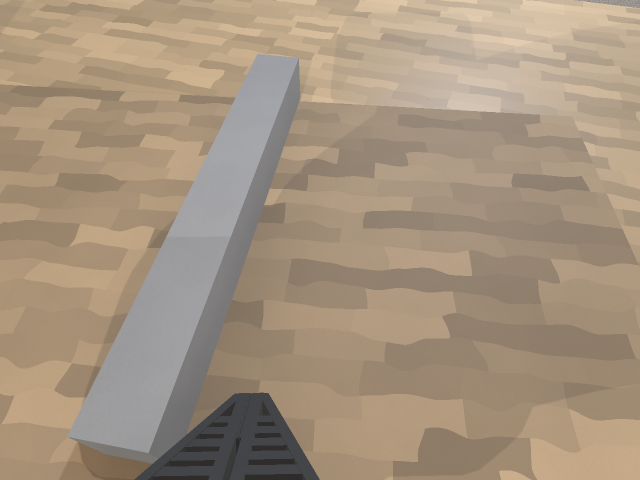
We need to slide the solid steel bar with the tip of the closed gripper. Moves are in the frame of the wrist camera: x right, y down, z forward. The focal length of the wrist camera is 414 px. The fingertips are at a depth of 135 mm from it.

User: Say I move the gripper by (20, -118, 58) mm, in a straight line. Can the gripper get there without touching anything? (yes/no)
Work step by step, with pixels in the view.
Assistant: Path of the gripper's tip: (252, 414) to (316, 110)
Height above the table: 14 mm to 38 mm
Nothing is in the way.
Answer: yes
